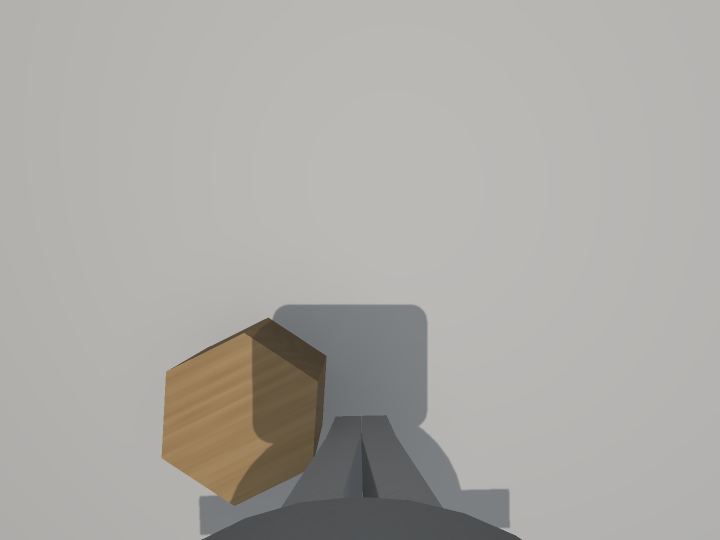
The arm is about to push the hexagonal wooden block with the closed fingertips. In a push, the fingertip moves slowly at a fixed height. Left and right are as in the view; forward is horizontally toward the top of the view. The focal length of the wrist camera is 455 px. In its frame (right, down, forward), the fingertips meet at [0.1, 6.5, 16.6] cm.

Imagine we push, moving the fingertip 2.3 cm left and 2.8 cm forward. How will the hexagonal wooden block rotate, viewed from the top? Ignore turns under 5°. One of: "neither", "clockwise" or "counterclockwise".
counterclockwise

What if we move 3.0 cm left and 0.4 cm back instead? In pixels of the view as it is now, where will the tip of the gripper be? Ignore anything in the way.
[280, 457]

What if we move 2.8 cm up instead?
[361, 486]
